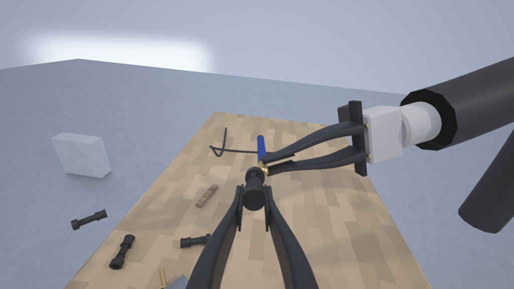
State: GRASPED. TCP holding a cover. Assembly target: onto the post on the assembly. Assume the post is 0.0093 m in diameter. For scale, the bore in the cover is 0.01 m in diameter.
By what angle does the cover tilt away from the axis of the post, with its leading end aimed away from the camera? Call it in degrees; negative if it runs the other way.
+4

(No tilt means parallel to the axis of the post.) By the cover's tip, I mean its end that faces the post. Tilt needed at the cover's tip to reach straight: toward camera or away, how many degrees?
Toward, 4°
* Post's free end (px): x=263, y=173
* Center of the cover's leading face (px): x=255, y=175
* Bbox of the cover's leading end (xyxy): [245, 166, 264, 184]
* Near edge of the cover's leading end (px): x=254, y=166
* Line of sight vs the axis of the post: 25°
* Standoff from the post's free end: 5.0 mm
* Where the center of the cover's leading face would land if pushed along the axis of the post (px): x=255, y=173
